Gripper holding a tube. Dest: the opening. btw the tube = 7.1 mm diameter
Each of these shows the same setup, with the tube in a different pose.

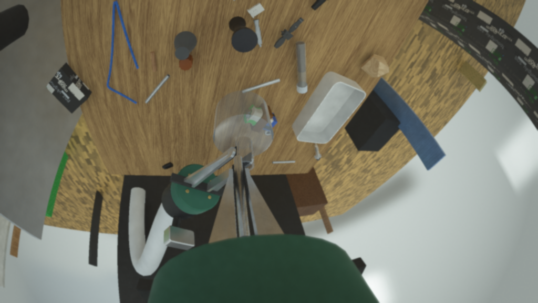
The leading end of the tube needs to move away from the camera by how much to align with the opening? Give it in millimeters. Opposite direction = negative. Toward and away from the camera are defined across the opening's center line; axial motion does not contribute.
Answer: +13.1

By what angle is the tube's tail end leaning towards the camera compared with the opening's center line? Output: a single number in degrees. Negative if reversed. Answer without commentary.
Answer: +4

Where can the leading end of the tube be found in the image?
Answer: (237, 158)

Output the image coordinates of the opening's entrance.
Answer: (245, 166)

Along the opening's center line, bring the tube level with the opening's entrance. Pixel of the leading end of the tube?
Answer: (237, 157)

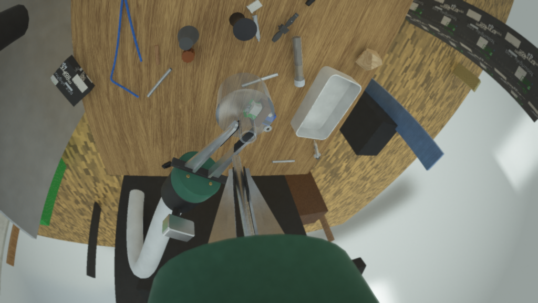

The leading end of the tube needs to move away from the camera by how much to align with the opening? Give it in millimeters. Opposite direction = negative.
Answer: -4.0

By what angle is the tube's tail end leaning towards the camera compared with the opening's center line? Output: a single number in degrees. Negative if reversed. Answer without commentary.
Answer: -3

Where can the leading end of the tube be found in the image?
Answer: (236, 157)

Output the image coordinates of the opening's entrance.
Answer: (248, 137)

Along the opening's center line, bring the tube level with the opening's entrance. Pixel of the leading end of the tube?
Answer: (235, 141)

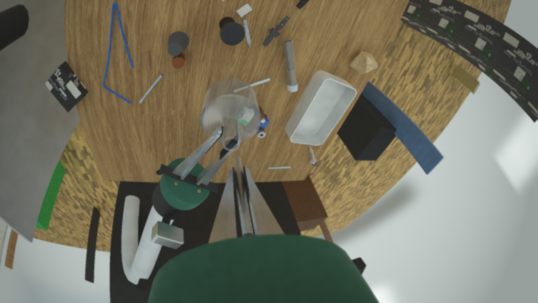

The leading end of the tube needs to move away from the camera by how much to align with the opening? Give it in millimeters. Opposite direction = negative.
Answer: -5.9

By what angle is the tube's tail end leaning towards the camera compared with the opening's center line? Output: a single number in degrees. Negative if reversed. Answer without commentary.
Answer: +2

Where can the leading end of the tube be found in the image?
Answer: (236, 158)

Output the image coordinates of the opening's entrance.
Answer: (231, 144)

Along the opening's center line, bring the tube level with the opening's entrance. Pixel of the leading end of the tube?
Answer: (236, 148)

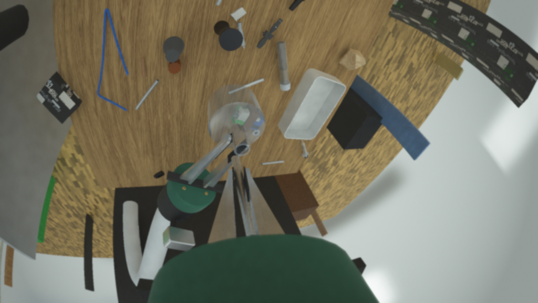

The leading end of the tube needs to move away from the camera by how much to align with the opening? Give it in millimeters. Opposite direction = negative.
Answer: +9.4

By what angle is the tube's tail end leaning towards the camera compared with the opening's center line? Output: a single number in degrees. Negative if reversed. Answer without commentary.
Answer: 0

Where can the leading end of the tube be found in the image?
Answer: (235, 158)

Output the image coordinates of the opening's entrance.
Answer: (242, 149)

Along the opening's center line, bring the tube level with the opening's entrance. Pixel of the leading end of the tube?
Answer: (232, 144)

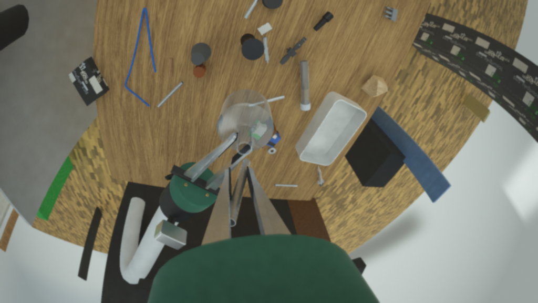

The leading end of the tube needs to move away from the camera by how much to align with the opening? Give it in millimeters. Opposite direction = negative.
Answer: -0.8

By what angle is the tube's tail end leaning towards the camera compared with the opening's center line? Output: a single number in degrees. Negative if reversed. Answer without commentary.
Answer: +10

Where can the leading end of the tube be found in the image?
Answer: (246, 162)

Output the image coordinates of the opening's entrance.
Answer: (244, 148)

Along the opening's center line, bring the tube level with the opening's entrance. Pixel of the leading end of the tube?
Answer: (246, 149)

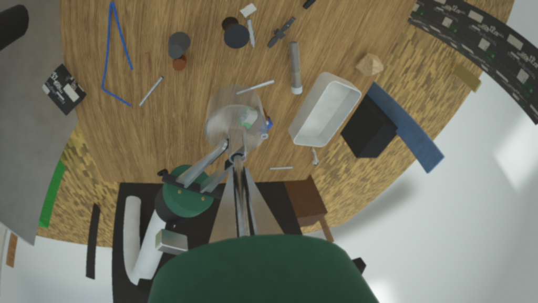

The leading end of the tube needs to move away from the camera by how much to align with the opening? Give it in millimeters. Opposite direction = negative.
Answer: 0.0

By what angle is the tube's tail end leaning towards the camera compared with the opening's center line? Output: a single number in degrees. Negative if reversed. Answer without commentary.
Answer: 0

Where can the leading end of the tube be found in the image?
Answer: (237, 158)

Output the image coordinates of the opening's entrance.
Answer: (237, 157)

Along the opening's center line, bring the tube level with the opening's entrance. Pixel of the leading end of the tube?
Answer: (237, 157)

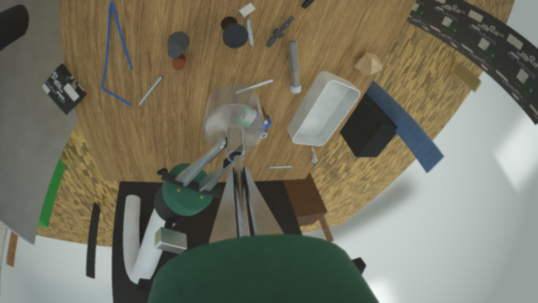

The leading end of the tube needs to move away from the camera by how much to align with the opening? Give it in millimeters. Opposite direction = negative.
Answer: +0.6

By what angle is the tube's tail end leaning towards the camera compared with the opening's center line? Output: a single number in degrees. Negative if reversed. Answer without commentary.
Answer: 0

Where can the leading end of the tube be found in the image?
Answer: (237, 158)

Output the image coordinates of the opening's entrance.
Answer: (235, 156)

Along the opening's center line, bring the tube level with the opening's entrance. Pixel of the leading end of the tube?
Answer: (237, 155)
